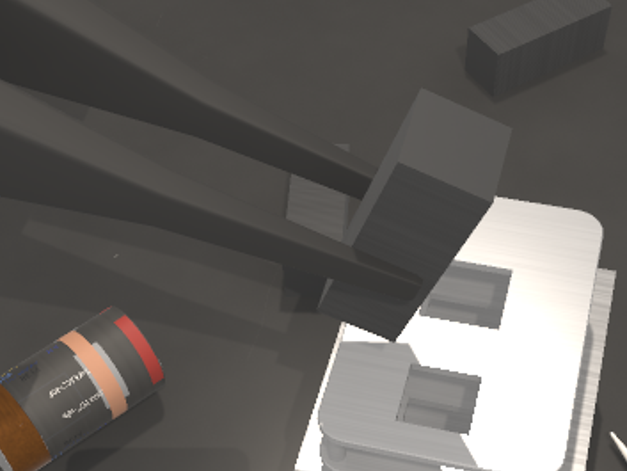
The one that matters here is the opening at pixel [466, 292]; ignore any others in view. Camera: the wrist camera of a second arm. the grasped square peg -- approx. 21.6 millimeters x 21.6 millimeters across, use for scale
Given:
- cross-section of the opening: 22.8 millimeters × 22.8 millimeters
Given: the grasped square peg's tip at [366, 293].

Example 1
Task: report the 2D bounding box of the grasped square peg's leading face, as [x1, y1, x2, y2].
[316, 245, 413, 342]
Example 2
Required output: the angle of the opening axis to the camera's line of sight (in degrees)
42°
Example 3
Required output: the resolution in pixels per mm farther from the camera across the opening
2.7
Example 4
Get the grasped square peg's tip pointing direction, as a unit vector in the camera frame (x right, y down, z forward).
[-0.29, 0.38, 0.88]
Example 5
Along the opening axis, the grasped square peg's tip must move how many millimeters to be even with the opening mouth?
19 mm
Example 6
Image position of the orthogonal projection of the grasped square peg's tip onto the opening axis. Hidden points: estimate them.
[471, 243]
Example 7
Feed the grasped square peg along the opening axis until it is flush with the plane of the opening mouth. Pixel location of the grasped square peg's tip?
[365, 341]
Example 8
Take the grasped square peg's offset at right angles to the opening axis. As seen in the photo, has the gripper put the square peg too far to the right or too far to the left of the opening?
It has put it too far to the left.
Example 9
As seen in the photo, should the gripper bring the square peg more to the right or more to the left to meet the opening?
It should bring it more to the right.
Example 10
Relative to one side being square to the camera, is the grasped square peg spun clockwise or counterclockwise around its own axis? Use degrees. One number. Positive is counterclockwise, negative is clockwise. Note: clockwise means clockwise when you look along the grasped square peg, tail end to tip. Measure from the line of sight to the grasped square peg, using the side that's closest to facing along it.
+11
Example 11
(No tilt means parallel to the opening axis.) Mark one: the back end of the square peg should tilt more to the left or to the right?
left
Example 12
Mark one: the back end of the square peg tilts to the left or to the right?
right
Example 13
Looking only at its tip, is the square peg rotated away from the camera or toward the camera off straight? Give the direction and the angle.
Away from the camera, 8°
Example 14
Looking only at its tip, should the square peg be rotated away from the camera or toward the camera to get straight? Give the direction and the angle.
Toward the camera, 8°
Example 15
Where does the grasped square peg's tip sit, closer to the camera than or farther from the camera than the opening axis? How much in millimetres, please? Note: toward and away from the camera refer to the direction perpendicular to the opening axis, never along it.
Closer, 20 mm
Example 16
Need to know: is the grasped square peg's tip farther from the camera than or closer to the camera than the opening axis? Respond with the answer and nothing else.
Closer
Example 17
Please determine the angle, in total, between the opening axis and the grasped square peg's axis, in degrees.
20°
